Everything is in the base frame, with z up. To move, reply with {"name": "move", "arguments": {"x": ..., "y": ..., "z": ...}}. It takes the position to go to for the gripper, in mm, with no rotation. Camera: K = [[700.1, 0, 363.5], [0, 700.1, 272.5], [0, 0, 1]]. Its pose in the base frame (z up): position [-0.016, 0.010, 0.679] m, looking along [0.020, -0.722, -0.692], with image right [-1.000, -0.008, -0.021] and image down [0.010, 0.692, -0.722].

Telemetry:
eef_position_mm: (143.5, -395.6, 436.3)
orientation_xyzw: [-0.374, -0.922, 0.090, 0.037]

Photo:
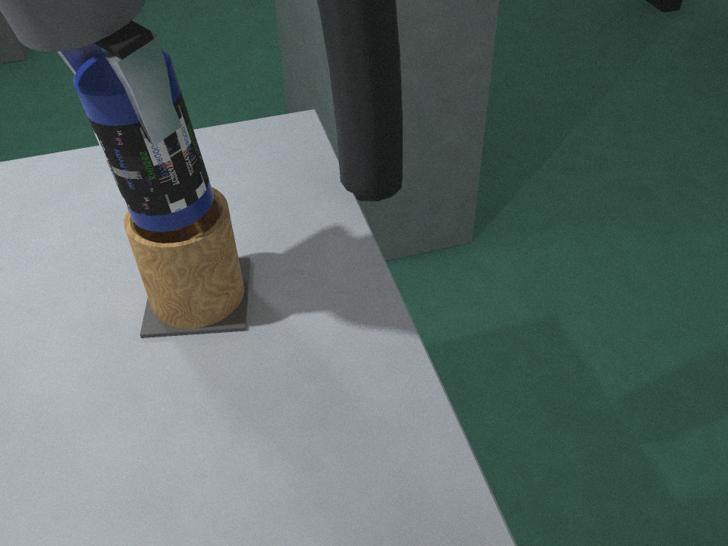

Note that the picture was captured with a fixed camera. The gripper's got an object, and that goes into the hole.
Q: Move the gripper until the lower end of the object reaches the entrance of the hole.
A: {"name": "move", "arguments": {"x": 142.6, "y": -395.5, "z": 429.2}}
